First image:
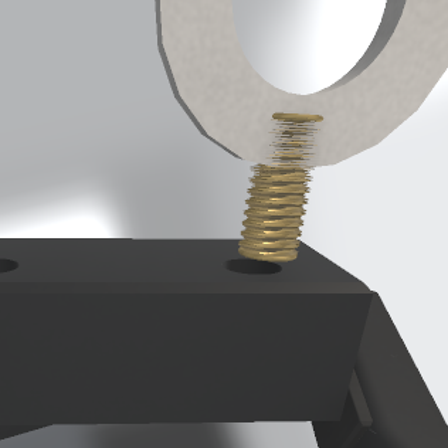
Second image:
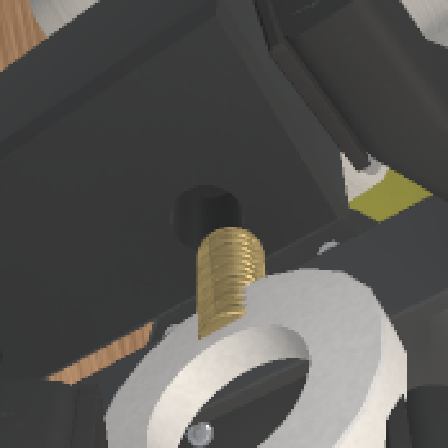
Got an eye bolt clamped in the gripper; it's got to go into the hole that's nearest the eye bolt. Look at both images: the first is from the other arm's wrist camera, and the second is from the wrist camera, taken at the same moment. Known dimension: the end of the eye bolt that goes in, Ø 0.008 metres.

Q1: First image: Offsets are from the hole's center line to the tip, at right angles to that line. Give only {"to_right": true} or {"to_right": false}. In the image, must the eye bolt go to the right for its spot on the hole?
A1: {"to_right": false}
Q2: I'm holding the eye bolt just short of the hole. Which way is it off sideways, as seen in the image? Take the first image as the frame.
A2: Right.
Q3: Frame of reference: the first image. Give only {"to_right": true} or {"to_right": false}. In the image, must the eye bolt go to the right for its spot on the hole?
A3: {"to_right": false}
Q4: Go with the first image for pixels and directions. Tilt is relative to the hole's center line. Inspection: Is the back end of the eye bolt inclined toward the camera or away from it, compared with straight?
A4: The back end is inclined 2° away from the camera.
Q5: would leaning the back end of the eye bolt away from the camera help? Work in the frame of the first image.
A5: no
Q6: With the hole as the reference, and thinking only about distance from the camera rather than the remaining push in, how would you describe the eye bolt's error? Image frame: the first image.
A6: Closer to the camera than the target
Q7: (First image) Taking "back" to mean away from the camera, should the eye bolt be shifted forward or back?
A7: back
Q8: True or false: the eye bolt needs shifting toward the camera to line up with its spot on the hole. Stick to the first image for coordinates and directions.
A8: False
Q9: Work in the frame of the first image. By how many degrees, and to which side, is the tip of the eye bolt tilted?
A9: 2° to the left
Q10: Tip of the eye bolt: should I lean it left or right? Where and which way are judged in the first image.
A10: Right.
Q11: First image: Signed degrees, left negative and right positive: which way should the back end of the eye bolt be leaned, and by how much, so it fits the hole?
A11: -2°
